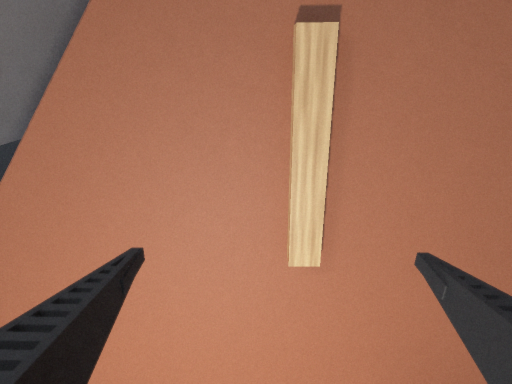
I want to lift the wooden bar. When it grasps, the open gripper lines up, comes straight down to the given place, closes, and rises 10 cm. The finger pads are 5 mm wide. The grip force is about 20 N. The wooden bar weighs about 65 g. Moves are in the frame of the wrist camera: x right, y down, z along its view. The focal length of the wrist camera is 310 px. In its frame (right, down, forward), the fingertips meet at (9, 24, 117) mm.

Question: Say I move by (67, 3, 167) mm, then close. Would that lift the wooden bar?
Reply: Yes.

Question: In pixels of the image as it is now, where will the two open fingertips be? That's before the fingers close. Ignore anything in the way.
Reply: (283, 221) and (395, 223)

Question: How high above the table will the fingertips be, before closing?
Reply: 11 mm

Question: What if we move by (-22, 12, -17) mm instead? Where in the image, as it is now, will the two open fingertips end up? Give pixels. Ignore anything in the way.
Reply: (56, 301) and (373, 306)
